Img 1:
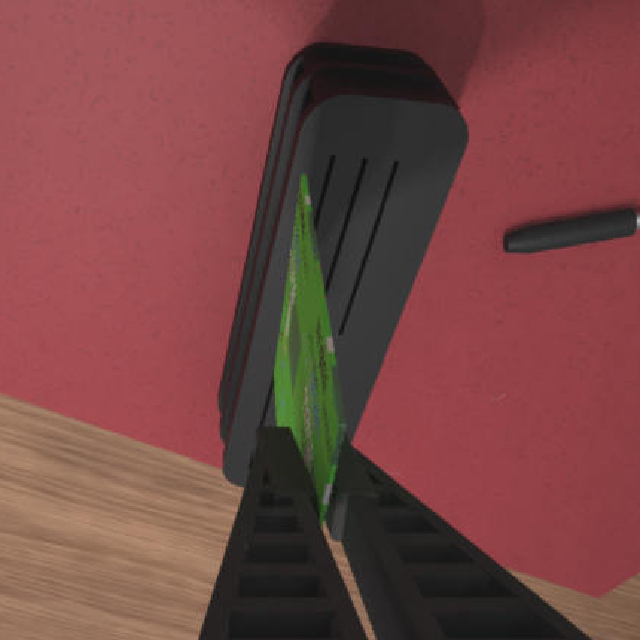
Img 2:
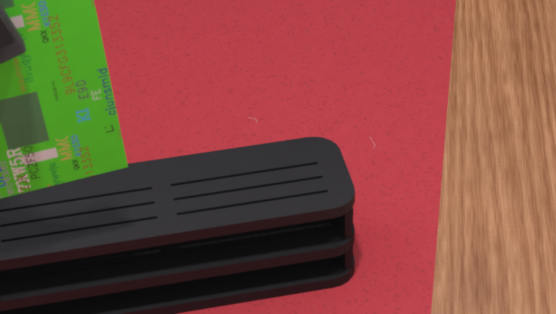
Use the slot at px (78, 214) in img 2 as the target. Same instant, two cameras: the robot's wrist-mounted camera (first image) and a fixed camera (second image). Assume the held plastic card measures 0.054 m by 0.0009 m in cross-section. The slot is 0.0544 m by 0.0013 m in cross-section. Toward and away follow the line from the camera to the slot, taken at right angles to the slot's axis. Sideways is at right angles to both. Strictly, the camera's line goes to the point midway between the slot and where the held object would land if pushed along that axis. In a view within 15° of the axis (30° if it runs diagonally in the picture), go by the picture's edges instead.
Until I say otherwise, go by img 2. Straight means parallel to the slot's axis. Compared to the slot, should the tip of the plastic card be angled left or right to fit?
Left.
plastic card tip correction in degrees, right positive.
-3
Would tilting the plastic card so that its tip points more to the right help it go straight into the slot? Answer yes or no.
no
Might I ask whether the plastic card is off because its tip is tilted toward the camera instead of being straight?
No
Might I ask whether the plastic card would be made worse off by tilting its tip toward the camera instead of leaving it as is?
No
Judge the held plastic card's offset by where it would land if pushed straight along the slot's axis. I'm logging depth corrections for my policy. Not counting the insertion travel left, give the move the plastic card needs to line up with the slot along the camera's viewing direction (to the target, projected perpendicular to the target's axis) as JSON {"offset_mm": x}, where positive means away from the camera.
{"offset_mm": 18.4}
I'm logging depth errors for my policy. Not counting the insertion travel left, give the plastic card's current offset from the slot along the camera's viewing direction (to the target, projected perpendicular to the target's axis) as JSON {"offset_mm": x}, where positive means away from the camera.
{"offset_mm": -18.4}
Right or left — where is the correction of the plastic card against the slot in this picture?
Right
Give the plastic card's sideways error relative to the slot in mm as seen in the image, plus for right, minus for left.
-8.4 mm
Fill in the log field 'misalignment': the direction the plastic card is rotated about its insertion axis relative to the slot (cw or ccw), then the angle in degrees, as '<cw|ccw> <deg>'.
ccw 5
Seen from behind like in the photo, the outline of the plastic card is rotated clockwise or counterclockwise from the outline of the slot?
counterclockwise
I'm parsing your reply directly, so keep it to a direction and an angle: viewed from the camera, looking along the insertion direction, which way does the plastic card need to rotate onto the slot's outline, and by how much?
clockwise 5°
